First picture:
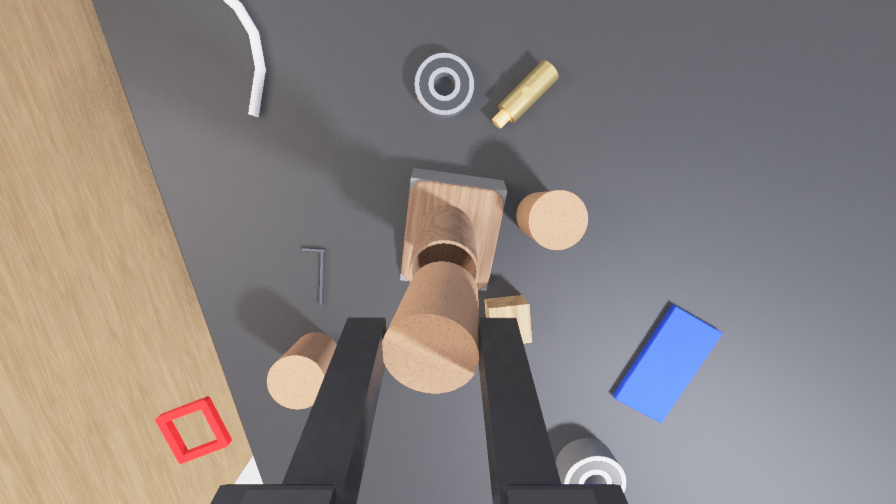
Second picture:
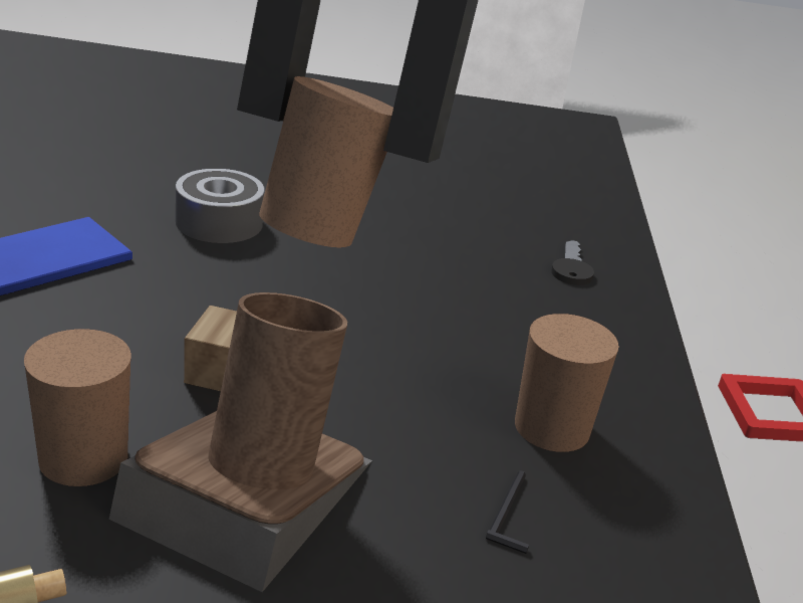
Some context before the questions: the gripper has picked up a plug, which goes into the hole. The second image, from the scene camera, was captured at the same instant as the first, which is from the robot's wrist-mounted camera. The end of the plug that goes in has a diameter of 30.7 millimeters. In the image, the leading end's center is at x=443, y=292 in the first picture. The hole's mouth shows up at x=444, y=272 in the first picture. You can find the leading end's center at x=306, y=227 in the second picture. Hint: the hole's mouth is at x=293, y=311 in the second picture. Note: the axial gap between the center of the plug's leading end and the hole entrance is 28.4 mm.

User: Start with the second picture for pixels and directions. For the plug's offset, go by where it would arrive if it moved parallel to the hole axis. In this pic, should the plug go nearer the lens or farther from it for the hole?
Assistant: Farther
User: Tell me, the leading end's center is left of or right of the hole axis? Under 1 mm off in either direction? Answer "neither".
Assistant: left
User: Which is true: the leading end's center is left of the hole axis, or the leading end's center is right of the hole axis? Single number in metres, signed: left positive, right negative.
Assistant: 0.0017
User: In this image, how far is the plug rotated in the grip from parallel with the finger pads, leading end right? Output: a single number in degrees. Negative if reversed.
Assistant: -6
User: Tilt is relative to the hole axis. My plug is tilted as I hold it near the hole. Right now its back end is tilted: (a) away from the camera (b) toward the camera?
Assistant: b
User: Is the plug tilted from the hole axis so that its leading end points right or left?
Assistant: left
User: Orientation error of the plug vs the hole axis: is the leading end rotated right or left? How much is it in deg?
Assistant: 6° left
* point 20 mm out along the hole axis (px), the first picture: x=443, y=293
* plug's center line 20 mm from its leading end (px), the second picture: x=326, y=165
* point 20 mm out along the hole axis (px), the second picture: x=306, y=251
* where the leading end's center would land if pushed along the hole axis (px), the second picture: x=287, y=315
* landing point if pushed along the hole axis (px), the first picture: x=444, y=262
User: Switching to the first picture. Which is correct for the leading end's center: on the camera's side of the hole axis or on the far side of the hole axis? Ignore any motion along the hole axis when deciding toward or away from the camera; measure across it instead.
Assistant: camera's side
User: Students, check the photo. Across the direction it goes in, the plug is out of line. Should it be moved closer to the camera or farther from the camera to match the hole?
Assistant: Farther
